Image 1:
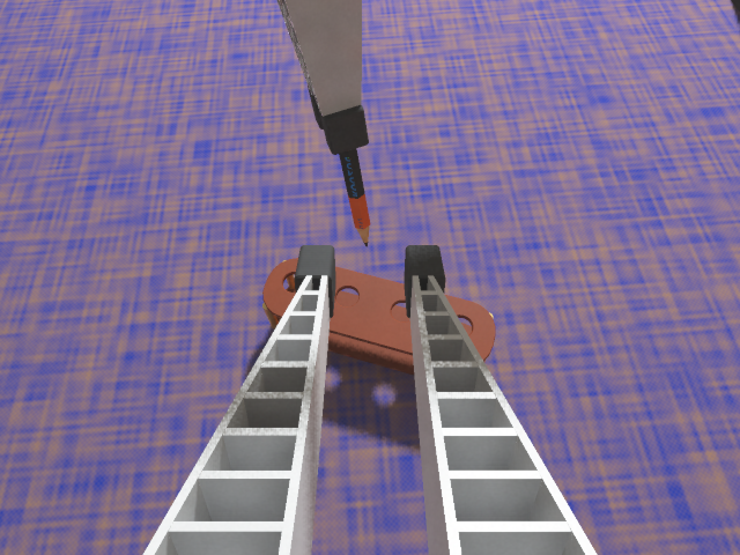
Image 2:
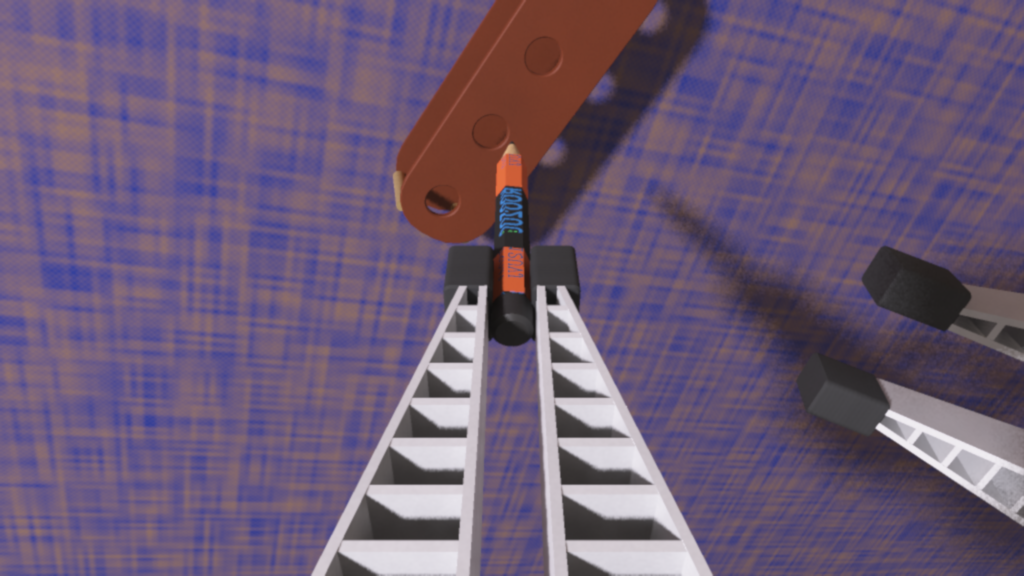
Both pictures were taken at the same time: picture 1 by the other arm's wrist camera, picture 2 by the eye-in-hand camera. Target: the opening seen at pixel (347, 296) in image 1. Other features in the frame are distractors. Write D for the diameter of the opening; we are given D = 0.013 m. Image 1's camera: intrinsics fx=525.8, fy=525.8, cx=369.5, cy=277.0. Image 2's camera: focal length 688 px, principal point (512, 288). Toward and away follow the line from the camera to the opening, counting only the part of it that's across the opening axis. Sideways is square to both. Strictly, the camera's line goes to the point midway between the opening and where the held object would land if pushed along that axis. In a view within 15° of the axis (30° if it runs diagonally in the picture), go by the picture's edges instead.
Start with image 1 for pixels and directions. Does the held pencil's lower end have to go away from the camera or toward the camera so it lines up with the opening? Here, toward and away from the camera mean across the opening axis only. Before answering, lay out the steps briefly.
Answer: Image 1: leading end at (366, 246), opening at (347, 296)
Image 2: leading end at (512, 142), opening at (491, 132)
Let g be the gap along the axis, d the offset away from image 1's camera, and s the offset to the right in image 1
s ≈ 12.9 mm
In image 1 it looks 23.3 mm out along the axis: 0.47 g + 0.88 d - 0.04 s = 23.3
In image 2 it looks 5.3 mm out along the axis: 0.39 g - 0.53 d - 0.75 s = 5.3
Solving: g = 43.6 mm, d = 3.8 mm
=> Toward
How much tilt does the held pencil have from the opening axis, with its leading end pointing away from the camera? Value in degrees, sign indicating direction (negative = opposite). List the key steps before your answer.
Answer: If it were straight, the held pencil would be seen about 33° from end-on
It's seen about 43° from end-on
Its rear end leans 43 - 33 = 10° away from the camera, so its leading end points toward the camera
=> -10
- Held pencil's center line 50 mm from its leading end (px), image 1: (350, 167)
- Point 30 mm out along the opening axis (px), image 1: (343, 269)
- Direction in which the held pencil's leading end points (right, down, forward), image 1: [0.13, 0.63, 0.77]
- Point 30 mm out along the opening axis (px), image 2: (505, 165)
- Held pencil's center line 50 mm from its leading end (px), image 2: (512, 227)
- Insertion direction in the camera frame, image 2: [-0.19, -0.54, 0.82]
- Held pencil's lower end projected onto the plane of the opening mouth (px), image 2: (488, 97)
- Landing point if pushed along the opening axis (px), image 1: (369, 288)
